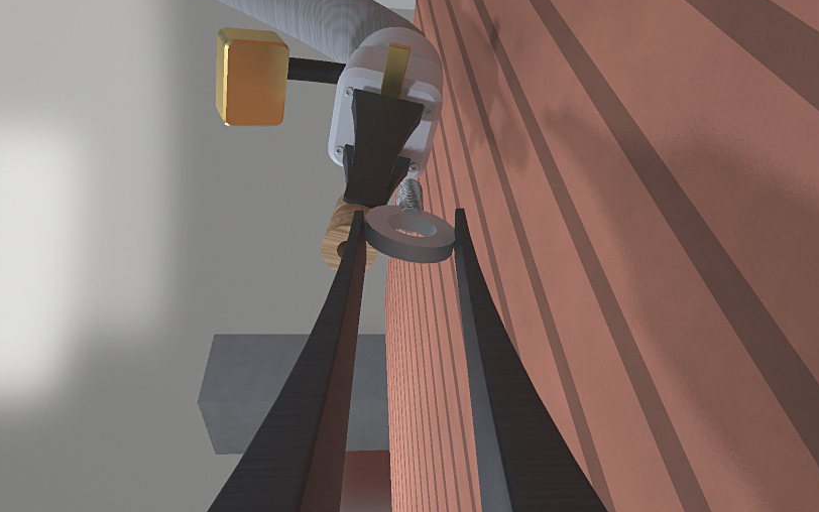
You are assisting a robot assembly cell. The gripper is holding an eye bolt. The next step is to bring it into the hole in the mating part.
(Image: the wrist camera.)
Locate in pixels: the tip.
(410,189)

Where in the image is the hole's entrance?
(348,250)

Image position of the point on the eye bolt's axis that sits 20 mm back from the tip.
(409,213)

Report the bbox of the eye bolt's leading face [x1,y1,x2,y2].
[398, 178, 422, 200]

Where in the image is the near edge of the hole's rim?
(350,240)

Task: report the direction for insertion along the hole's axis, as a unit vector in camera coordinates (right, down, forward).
[0.03, -0.43, 0.90]

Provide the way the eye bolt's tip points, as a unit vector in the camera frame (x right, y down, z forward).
[0.00, -0.38, 0.93]

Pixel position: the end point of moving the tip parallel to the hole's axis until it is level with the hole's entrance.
(410,187)

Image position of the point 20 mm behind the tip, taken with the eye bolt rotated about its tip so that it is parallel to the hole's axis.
(408,217)

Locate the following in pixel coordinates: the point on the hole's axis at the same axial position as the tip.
(348,253)

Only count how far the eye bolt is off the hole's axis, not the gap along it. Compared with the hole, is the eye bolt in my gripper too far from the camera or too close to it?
It's too close to the camera.

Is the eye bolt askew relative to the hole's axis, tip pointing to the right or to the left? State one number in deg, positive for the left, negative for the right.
1

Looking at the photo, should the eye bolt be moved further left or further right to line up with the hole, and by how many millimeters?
Further left, 16.3 mm

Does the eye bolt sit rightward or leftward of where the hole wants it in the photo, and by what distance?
Rightward, 16.3 mm

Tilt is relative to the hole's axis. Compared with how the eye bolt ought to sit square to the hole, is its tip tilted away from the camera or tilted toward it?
Away from the camera

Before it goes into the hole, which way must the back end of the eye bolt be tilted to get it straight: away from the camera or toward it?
The back end must be tilted 4° away from the camera.
